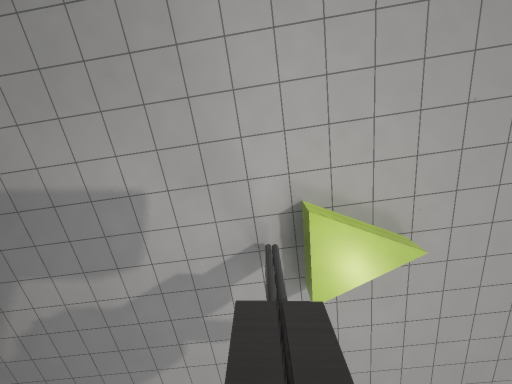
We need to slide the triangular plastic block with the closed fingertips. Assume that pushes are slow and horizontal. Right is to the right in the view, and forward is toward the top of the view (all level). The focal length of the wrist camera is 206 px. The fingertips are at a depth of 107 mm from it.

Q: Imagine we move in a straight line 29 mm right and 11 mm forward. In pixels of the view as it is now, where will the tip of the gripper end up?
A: [329, 237]

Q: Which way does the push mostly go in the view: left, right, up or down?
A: right

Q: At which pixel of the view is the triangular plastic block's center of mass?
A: [343, 250]

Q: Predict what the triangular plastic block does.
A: It slides, and turns clockwise by about 15° (seen from above).
